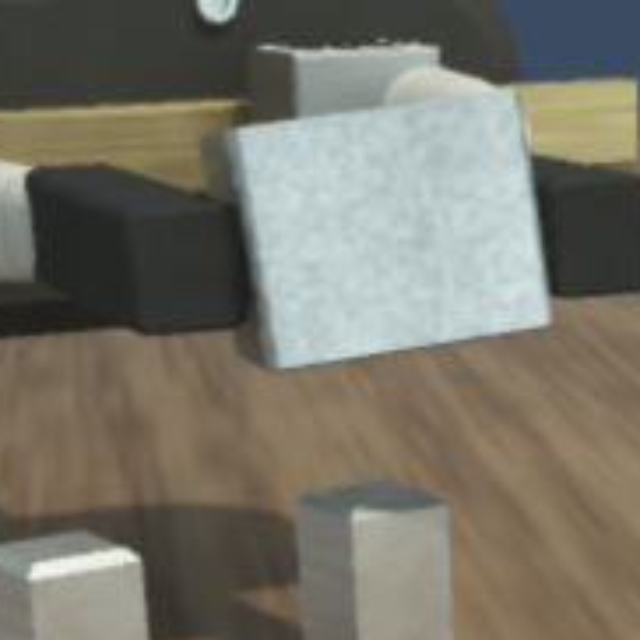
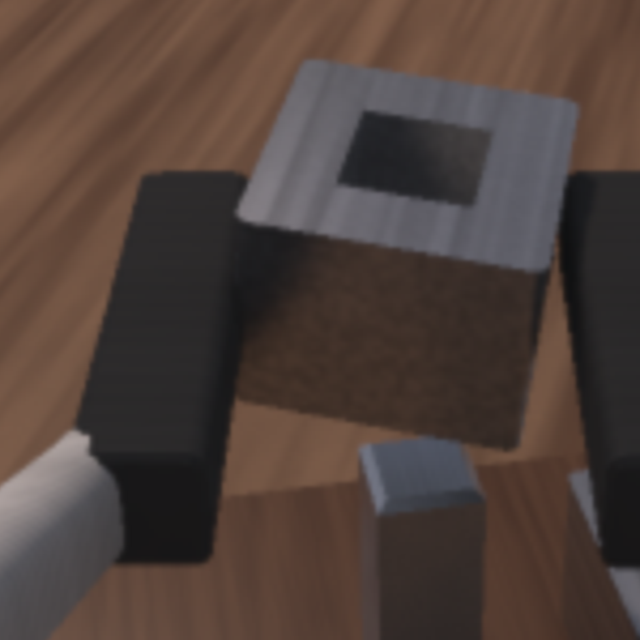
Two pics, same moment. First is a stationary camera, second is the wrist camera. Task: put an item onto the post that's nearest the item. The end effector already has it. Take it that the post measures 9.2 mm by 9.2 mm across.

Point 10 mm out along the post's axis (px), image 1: (363, 371)
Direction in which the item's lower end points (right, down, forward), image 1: [0.14, 0.95, 0.28]
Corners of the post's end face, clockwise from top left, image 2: (370, 444), (454, 434), (473, 488), (386, 498)
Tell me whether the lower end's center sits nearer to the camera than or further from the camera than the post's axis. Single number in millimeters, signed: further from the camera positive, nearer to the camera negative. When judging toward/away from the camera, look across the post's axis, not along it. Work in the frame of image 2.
1
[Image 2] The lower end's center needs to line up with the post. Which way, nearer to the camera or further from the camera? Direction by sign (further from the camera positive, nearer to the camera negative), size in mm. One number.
-1
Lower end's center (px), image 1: (389, 343)
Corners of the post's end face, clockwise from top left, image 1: (308, 492), (384, 479), (431, 494), (354, 507)
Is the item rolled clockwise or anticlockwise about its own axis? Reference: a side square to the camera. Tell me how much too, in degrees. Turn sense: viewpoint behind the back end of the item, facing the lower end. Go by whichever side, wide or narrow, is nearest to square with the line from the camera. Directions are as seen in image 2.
Clockwise, 7°
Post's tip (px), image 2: (421, 465)
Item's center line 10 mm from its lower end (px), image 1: (369, 215)
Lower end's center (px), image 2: (398, 335)
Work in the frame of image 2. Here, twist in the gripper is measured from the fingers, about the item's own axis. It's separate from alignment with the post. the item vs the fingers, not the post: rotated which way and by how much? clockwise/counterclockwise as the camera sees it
clockwise, 10°
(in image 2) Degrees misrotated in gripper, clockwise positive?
+10°
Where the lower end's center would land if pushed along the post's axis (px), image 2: (399, 454)
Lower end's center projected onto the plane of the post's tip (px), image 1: (397, 494)
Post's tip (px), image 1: (370, 493)
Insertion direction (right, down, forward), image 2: [0.02, 0.86, 0.51]
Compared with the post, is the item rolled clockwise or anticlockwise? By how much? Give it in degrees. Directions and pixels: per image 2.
Clockwise, 21°
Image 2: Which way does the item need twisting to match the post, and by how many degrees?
Counterclockwise, 21°
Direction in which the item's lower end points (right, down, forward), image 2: [-0.05, 0.80, 0.60]
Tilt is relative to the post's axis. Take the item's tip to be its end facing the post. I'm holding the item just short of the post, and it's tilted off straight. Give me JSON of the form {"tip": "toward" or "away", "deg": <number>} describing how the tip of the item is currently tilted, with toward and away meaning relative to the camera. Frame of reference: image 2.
{"tip": "away", "deg": 7}
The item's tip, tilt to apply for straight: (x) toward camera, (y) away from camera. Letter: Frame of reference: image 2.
x
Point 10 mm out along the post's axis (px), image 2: (421, 369)
